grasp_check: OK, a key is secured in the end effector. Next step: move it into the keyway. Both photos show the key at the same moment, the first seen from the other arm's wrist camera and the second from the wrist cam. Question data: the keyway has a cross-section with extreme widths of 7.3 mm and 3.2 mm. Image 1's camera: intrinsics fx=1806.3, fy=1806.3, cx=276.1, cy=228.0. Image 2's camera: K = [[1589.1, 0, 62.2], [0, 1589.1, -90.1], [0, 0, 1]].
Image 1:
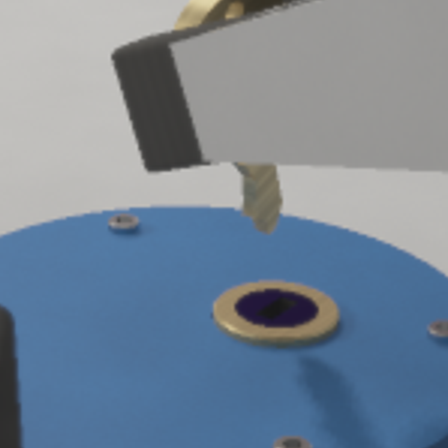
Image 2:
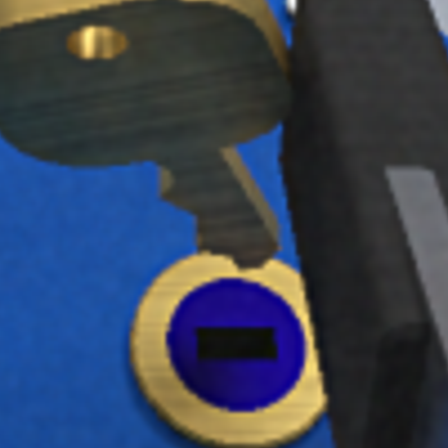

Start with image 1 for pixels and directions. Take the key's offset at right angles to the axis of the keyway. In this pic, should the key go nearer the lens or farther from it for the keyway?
Nearer

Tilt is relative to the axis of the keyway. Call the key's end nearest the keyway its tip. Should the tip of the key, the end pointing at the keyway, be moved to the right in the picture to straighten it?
No

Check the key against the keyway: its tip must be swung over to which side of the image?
Left

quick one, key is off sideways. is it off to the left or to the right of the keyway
to the left

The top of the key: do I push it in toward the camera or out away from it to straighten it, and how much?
Out away from the camera, 19 degrees

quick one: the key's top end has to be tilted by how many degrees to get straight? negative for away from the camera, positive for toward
-19°

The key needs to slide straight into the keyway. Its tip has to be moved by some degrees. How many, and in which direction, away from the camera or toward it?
19 degrees, toward the camera.
